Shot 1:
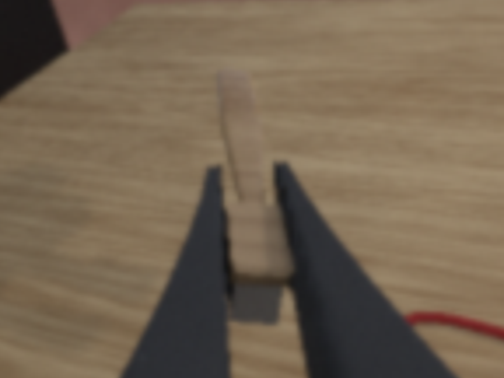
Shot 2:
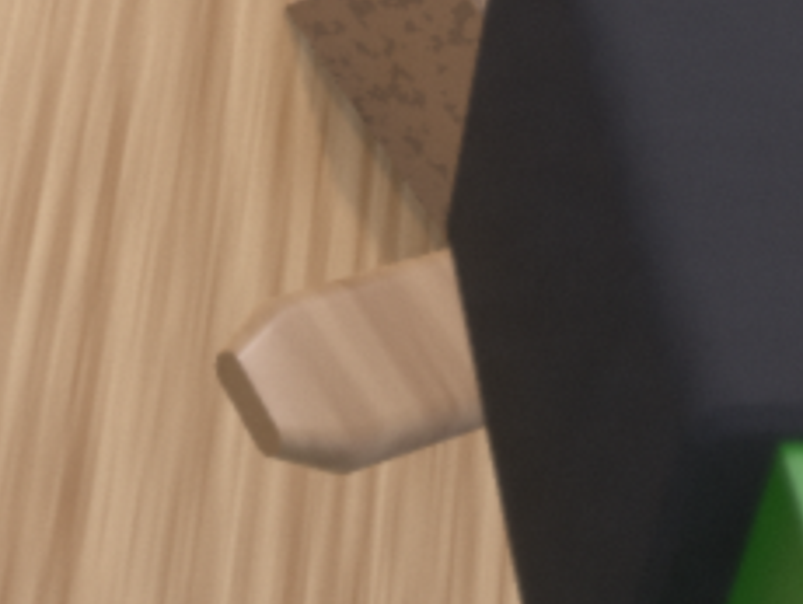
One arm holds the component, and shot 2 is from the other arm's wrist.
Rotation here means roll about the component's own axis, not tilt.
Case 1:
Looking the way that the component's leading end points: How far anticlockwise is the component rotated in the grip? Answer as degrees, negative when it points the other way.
-9
